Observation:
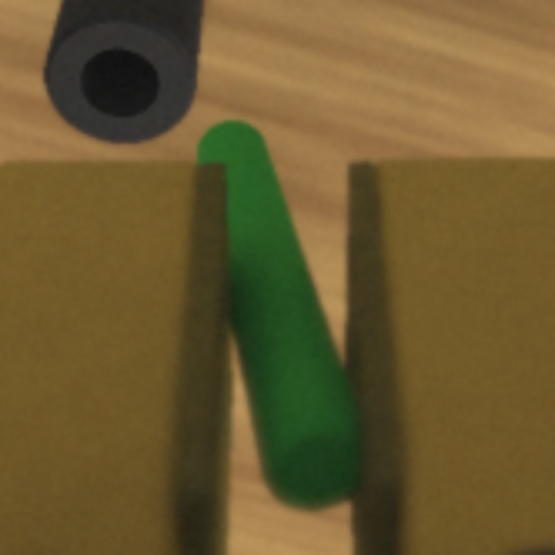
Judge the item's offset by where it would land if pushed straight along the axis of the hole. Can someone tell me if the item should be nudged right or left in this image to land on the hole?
It should be nudged left.
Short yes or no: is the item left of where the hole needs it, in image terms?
No
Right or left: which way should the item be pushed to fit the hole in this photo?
It should be pushed to the left.
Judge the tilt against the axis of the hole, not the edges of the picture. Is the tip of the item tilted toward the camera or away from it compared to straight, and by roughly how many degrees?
Away from the camera, 14°
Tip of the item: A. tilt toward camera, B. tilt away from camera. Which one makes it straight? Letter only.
A
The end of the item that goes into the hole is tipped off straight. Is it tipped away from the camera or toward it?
away
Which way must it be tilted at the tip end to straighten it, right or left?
right
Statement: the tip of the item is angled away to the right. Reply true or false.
false
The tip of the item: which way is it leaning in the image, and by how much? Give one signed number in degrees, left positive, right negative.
5°
